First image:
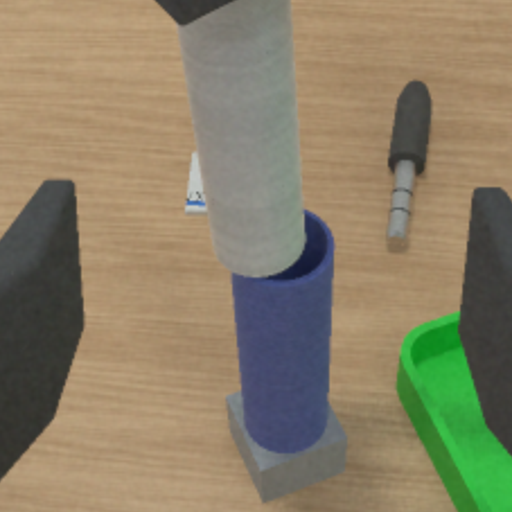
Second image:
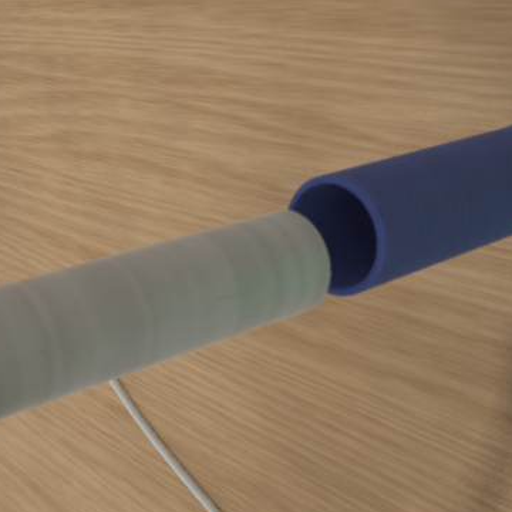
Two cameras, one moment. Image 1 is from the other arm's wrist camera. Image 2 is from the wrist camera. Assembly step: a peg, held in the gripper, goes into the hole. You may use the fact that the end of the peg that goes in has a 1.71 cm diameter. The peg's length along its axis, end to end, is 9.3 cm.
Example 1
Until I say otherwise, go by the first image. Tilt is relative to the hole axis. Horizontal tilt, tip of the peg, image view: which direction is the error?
Right

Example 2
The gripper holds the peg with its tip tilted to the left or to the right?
The tip is tilted to the right.

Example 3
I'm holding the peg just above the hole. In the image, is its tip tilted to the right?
Yes

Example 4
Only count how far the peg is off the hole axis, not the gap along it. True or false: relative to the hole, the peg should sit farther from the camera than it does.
True

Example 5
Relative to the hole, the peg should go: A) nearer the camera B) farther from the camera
B

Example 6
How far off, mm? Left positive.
4.2 mm

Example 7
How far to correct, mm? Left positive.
-4.2 mm

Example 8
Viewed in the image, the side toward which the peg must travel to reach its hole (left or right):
Right
